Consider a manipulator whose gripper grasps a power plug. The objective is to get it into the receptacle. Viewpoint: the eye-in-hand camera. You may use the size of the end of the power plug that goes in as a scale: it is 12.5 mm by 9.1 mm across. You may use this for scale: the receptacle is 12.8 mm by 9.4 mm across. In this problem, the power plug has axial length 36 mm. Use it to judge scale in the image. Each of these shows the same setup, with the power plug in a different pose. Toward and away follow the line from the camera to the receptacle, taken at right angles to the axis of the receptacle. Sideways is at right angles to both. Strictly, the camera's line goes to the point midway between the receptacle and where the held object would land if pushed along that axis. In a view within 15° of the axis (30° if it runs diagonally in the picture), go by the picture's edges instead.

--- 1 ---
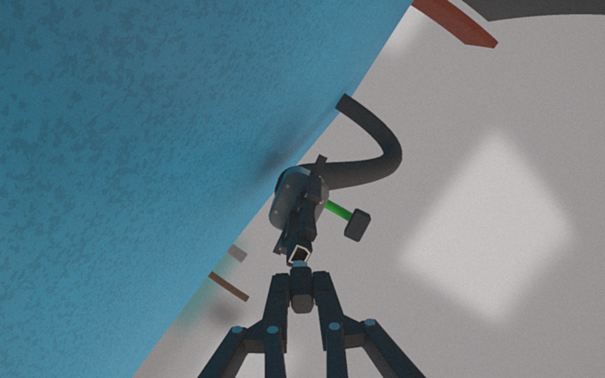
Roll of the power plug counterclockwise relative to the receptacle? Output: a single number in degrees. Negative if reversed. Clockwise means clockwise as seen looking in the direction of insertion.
28
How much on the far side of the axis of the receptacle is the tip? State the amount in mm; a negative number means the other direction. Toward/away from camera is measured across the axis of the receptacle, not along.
0.0

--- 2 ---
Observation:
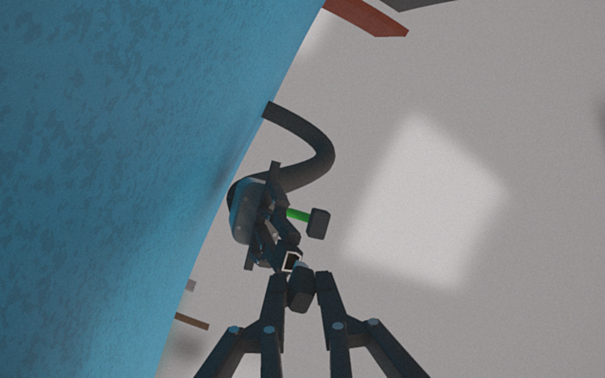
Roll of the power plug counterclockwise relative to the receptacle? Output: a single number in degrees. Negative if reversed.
-2
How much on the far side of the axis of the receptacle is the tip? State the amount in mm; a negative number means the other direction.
1.2

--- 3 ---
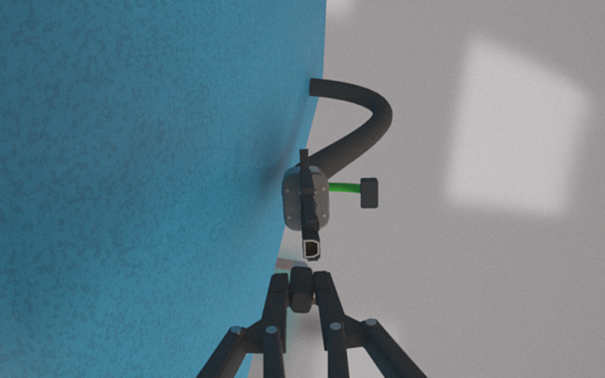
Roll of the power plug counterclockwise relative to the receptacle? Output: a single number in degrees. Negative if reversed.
-8

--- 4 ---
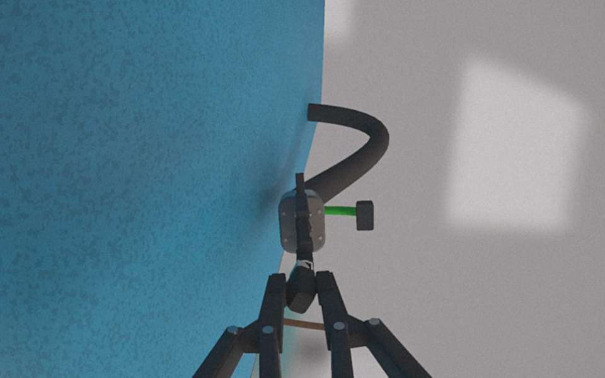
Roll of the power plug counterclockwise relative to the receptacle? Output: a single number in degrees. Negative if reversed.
-29
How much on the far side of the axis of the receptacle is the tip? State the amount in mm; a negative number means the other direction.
-13.0

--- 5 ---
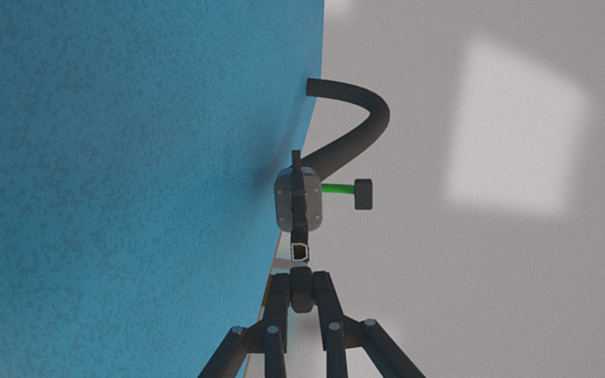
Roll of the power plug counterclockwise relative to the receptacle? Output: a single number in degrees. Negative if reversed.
0
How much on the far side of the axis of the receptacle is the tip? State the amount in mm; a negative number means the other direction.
0.0

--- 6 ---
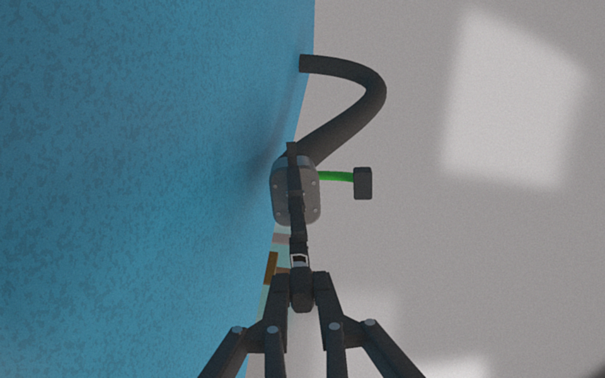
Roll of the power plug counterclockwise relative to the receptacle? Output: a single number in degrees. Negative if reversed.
-2
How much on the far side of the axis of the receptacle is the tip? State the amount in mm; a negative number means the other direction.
-4.5

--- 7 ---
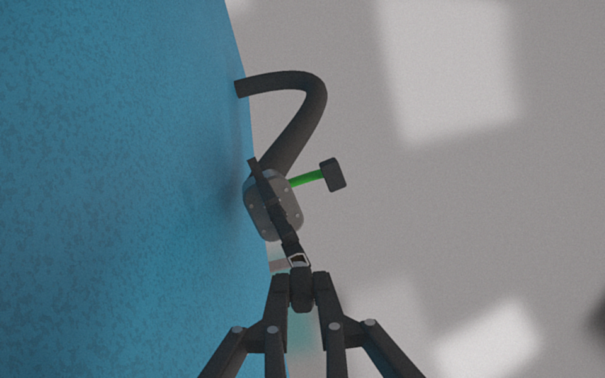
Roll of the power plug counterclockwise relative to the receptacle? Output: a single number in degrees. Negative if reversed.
-19
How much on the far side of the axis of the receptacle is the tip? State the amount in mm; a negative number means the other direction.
-1.5

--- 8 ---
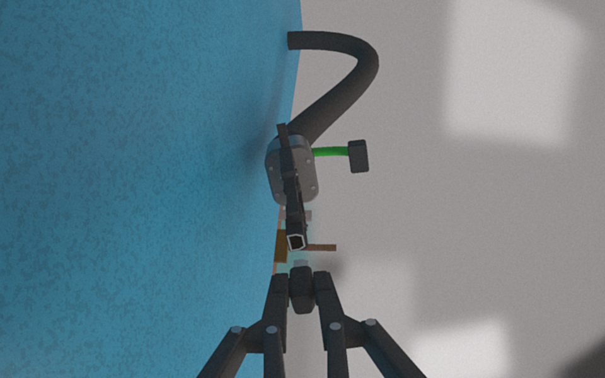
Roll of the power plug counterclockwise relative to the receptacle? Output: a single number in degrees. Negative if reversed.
-1
